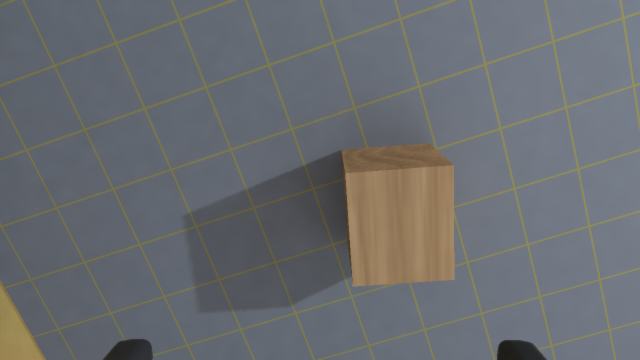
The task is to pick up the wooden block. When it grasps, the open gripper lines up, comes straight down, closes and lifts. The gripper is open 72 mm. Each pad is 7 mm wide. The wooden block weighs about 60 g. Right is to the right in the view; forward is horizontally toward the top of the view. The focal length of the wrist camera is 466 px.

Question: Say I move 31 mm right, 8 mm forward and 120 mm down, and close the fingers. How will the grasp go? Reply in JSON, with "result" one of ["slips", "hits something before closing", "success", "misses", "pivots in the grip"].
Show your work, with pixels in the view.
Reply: Open fingertips: (313, 171) and (473, 171)
Their height above the table: 22 mm
Way in: clear.
The fingers overlap it by 23 mm from their tips.
Width at the pads: 43 mm
Once gripped, the pads press on it head-on.
Weight: about 60 g
Center of mass: (393, 210), 19 mm horizontally from the middle of where it's gripped
The pads can hold that.
Answer: {"result": "success"}
